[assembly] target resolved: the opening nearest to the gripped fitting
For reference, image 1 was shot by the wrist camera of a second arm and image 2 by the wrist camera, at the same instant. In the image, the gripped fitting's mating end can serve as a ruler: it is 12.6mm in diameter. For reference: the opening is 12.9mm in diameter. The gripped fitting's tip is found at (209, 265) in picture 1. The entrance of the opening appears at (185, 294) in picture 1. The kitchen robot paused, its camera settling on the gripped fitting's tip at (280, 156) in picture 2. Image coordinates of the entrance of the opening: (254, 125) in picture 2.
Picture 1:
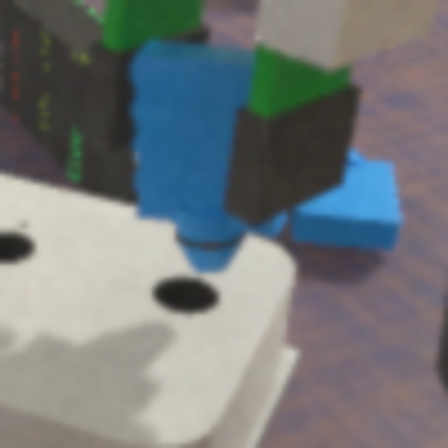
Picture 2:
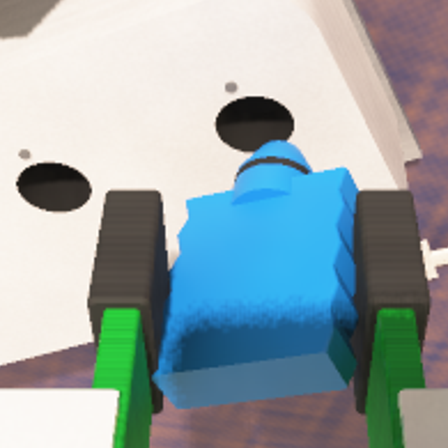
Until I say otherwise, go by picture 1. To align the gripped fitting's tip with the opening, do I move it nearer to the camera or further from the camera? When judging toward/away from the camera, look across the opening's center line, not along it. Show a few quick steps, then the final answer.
Picture 1: tip at (209, 265), opening at (185, 294)
Picture 2: tip at (280, 156), opening at (254, 125)
Let g be the gap along the axis, d the offset away from picture 1's camera, and s the offset to the right in picture 1
s ≈ 3.8 mm
In picture 1 it looks 5.8 mm out along the axis: 0.83 g + 0.56 d - 0.01 s = 5.8
In picture 2 it looks 4.8 mm out along the axis: 0.69 g - 0.56 d - 0.45 s = 4.8
Solving: g = 8.1 mm, d = -1.6 mm
Final answer: further
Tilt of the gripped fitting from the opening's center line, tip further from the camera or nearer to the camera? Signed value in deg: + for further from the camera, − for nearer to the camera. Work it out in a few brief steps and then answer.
Tip at (209, 265)
30 mm back along its center line: (210, 107)
If it were straight, that would be at (226, 114)
The difference has a component of 6.3 px further from the camera
At about 2.56 px/mm, that's 6.3 / 2.56 = 2.5 mm
Its tail end leans asin(2.5 / 30) = 5° that way, so its tip points nearer to the camera
Final answer: -5
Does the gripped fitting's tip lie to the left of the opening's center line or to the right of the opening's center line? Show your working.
Tip at (209, 265), opening at (185, 294)
Gap along the axis ≈ 8.1 mm
Pushed straight in, it lands at (205, 302)
Its miss has a component of 20.7 px to the right
Scale that way ≈ 5.43 px/mm
Offset = 20.7 / 5.43 = 3.8 mm
Final answer: right
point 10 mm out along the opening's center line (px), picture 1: (190, 249)
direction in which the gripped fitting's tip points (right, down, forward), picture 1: [0.04, 0.88, 0.47]
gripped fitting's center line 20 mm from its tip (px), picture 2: (265, 258)
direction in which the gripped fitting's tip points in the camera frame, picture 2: [0.12, -0.65, 0.75]
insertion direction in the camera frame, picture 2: [0.00, -0.66, 0.75]
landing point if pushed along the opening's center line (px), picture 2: (279, 120)
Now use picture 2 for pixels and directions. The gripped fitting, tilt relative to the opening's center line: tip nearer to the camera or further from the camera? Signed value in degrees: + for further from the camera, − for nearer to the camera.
1
